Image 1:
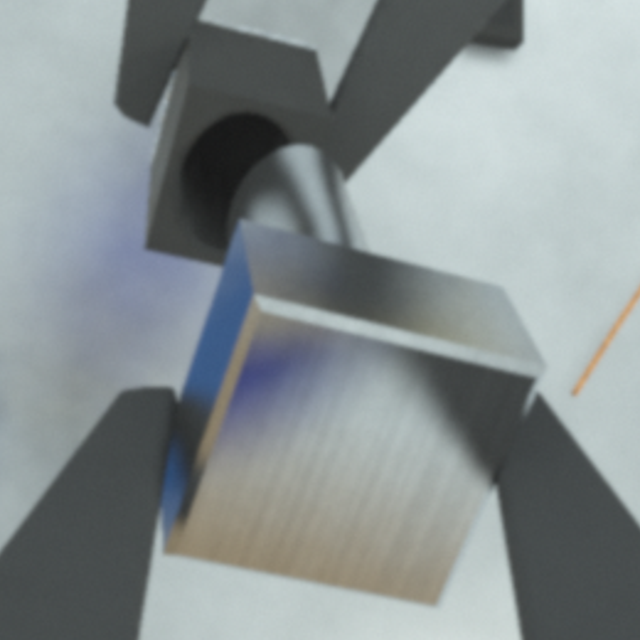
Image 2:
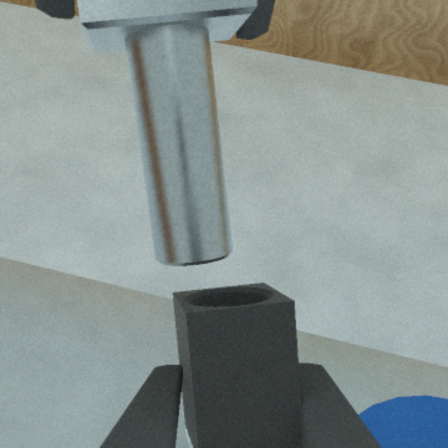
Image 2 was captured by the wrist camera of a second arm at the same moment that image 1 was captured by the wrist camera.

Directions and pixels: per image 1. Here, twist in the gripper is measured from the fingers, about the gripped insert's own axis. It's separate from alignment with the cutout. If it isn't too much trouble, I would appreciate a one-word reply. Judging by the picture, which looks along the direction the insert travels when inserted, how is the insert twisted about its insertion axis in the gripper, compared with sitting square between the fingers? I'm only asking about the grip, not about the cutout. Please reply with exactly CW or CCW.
CW

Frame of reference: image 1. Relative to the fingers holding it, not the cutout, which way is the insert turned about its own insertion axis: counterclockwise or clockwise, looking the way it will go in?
Clockwise

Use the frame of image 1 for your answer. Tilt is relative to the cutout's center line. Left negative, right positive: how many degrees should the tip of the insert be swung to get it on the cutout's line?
3°

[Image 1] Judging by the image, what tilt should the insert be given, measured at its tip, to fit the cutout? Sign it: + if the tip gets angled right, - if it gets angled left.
3°

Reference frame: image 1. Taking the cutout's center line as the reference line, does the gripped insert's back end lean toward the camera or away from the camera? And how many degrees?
toward, 1 degree

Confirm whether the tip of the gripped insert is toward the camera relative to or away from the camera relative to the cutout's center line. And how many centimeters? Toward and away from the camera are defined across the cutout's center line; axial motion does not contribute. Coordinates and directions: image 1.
away, 0.1 cm

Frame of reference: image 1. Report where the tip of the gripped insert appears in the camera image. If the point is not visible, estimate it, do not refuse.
[286, 214]

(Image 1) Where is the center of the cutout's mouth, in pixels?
[237, 185]

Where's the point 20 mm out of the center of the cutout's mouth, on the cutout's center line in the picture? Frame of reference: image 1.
[240, 245]

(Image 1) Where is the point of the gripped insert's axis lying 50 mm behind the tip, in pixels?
[335, 397]

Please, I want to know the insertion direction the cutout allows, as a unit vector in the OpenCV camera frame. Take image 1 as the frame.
[-0.07, -0.43, 0.90]

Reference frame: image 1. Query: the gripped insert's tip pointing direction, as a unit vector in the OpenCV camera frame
[-0.12, -0.40, 0.91]

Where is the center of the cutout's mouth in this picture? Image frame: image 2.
[228, 296]

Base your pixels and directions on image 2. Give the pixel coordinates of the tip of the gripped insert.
[194, 257]

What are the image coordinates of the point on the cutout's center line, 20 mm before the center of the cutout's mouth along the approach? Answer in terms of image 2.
[220, 201]

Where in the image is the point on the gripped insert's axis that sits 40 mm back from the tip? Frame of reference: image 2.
[169, 55]

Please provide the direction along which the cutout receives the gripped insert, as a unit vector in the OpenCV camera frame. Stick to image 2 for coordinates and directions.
[0.08, 0.98, 0.17]

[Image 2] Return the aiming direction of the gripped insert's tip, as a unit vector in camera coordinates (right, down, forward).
[0.11, 0.97, 0.21]

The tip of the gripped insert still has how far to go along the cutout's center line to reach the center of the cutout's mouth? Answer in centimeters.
0.9 cm

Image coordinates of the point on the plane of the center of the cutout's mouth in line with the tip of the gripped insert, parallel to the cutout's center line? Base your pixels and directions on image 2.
[198, 300]

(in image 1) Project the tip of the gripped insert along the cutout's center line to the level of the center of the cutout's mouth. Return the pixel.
[283, 188]

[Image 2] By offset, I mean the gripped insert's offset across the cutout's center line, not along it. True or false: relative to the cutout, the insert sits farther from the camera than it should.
False

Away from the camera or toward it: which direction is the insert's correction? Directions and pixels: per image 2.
Away from the camera.

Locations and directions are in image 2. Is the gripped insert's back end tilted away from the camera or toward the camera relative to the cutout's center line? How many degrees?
toward, 2 degrees

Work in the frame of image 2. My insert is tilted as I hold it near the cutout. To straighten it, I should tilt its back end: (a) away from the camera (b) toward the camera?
a
